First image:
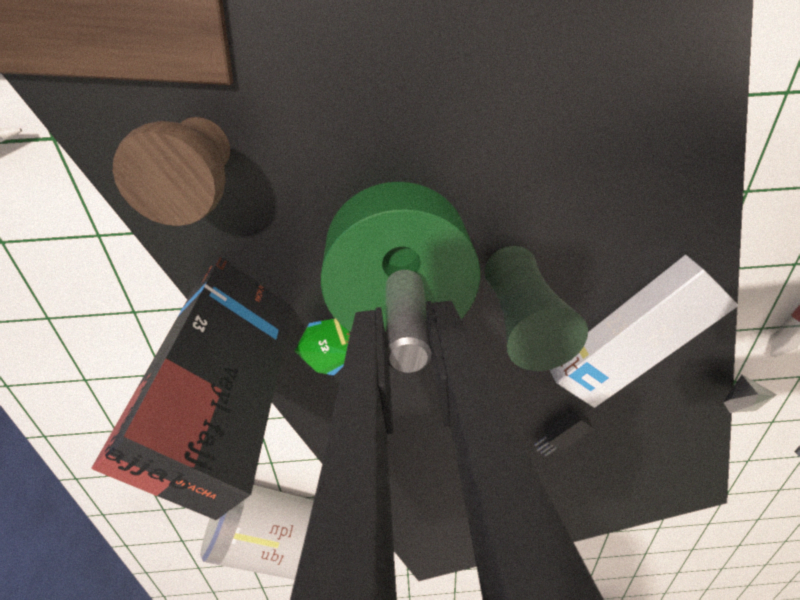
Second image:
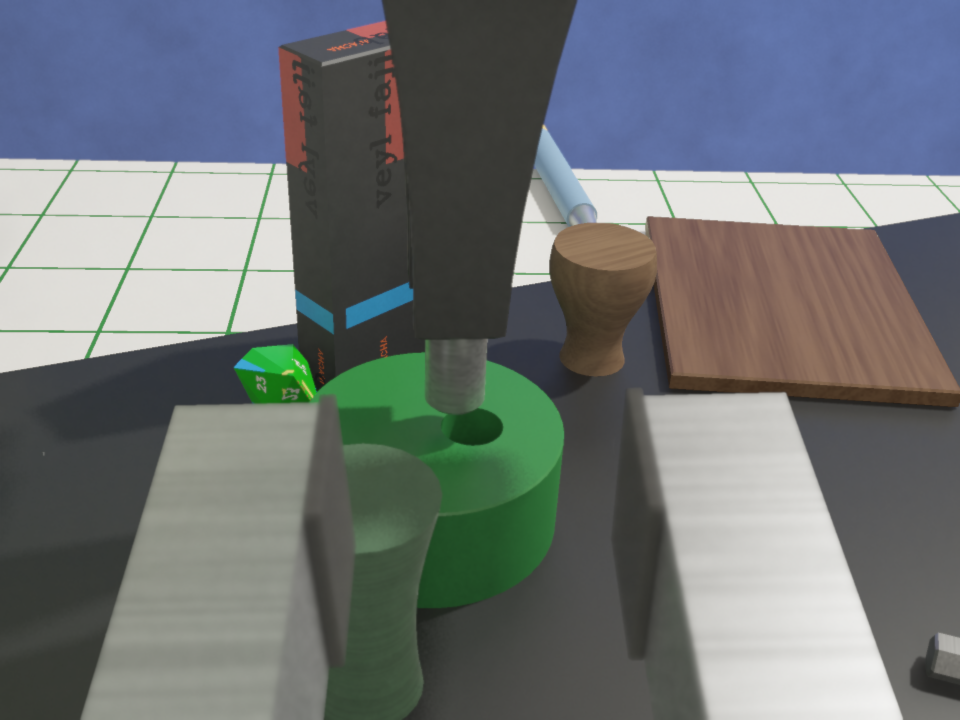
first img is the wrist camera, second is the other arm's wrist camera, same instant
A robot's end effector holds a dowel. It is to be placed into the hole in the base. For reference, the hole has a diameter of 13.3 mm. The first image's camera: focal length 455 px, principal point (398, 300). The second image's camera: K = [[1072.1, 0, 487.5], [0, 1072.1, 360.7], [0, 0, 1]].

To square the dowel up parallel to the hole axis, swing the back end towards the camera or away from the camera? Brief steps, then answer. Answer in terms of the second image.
If it were straight, the dowel would be seen about 54° from end-on
It's seen about 56° from end-on
Its back end leans 56 - 54 = 2° away from the camera, so its leading end points towards the camera
Answer: Towards
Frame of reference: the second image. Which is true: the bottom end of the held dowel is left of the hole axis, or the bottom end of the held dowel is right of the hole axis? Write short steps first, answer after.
Leading end at (454, 401), hole at (472, 426)
Gap along the axis ≈ 6.9 mm
Pushed straight in, it lands at (453, 427)
Its miss has a component of 18.4 px left
Scale that way ≈ 4.71 px/mm
Offset = 18.4 / 4.71 = 3.9 mm
Answer: Left
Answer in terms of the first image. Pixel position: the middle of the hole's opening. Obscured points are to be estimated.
(401, 263)
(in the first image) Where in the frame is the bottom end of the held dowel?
(404, 284)
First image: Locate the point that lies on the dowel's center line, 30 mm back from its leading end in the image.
(407, 341)
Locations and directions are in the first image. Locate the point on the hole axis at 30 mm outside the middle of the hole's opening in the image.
(408, 315)
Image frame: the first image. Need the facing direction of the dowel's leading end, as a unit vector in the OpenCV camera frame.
[-0.02, -0.57, 0.82]
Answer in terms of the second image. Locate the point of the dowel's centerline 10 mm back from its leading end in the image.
(455, 360)
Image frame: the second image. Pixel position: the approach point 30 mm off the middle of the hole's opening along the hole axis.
(477, 305)
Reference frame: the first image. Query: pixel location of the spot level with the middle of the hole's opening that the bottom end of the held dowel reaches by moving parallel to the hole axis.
(403, 273)
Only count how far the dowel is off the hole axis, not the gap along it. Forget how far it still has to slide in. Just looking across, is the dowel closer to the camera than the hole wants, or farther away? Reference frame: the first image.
farther away
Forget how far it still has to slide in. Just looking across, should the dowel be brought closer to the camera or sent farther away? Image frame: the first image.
closer
